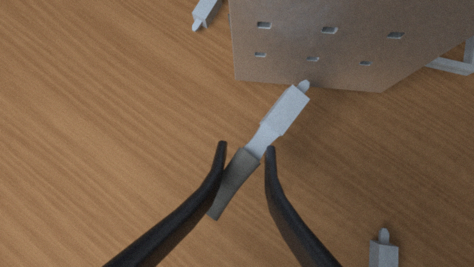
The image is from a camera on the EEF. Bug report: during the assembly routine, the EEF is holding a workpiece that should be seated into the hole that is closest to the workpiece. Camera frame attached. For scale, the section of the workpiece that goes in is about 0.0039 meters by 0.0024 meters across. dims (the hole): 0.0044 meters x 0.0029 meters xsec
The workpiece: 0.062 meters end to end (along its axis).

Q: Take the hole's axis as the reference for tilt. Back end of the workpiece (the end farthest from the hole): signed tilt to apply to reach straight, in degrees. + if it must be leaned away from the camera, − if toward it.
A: 10.0°

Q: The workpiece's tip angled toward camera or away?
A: away

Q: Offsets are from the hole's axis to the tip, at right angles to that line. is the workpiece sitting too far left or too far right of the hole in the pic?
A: too far left

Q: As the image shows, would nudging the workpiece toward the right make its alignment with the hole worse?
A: No

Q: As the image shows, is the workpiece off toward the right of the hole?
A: No

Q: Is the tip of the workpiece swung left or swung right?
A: It's swung right.

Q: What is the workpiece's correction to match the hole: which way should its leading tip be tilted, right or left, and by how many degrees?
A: Left, 30.9 degrees

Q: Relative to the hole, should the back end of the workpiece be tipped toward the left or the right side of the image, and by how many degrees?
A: Toward the right side, 30.9 degrees
